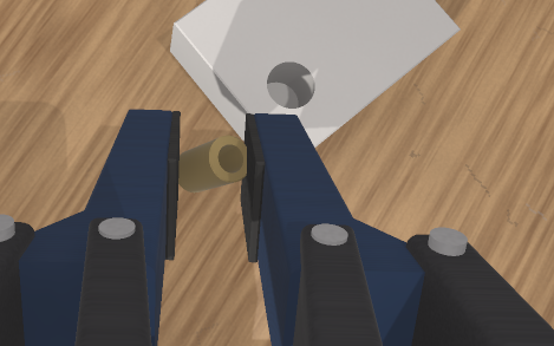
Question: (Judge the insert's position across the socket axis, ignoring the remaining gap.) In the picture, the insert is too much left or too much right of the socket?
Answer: Too much left
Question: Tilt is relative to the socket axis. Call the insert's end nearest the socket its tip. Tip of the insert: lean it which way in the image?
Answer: Right
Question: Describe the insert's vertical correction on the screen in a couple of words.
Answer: Move it up
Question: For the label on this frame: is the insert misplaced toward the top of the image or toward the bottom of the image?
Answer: Bottom
